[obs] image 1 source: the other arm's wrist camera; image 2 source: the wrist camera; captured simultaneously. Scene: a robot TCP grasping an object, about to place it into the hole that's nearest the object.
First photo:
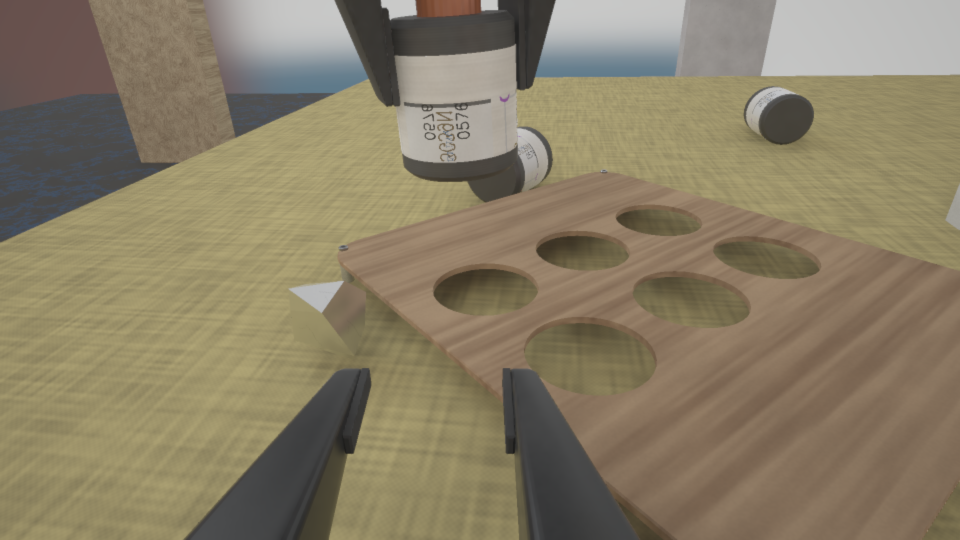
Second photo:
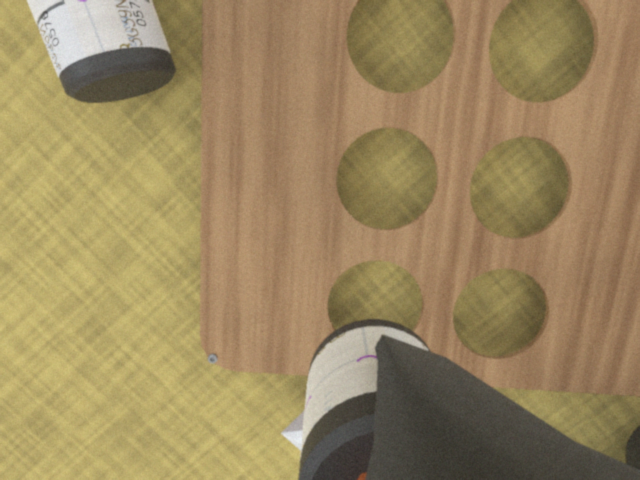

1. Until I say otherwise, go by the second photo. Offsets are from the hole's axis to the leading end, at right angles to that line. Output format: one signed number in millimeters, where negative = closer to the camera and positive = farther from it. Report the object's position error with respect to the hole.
2
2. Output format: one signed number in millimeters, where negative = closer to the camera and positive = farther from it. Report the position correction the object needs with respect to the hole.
-2
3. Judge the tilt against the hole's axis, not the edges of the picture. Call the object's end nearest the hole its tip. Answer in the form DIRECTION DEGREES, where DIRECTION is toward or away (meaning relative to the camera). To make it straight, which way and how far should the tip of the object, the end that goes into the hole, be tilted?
away 2
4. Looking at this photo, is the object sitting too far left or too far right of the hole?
It's sitting too far left.
